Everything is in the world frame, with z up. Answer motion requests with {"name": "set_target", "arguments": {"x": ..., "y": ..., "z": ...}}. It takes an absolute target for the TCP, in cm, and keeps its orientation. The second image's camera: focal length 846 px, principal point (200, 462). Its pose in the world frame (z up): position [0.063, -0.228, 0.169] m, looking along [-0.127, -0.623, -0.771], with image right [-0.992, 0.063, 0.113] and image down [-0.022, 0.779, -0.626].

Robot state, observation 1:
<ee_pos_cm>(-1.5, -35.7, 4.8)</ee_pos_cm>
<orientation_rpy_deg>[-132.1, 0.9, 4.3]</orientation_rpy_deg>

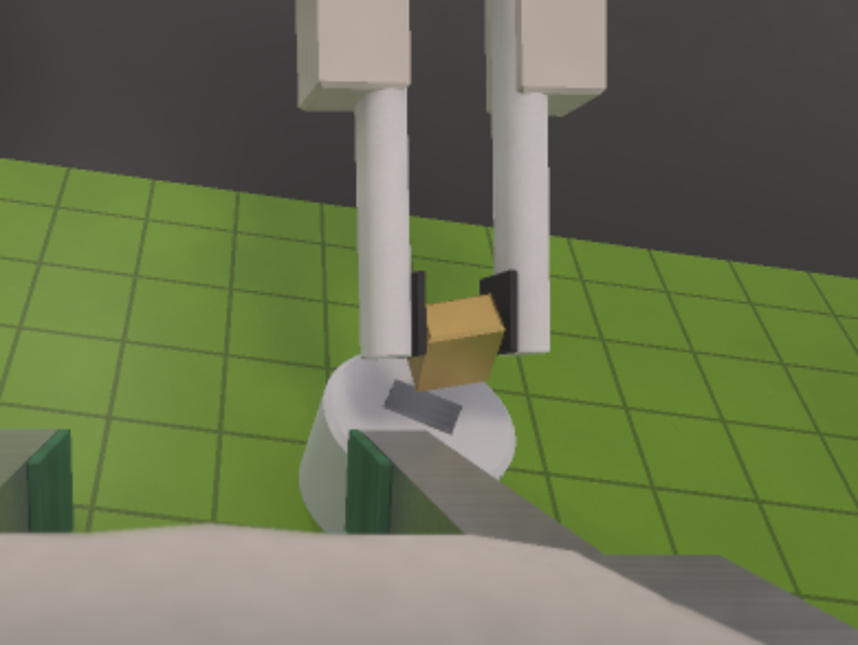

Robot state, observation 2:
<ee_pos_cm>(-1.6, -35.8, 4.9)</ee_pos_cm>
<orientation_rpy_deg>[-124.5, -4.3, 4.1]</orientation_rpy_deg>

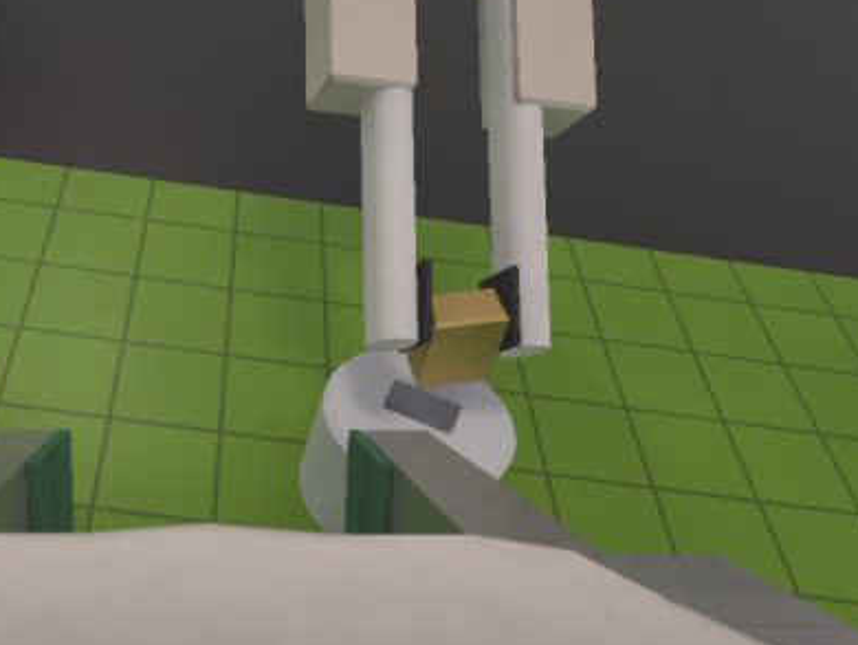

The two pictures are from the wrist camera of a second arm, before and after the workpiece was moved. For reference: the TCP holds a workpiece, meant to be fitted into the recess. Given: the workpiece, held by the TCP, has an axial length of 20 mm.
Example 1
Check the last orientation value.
[-124.5, -4.3, 4.1]
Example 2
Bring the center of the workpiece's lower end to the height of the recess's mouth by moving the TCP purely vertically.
{"name": "set_target", "arguments": {"x": -1.6, "y": -35.8, "z": 4.0}}
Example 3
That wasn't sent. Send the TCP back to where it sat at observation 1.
{"name": "set_target", "arguments": {"x": -1.5, "y": -35.7, "z": 4.8}}
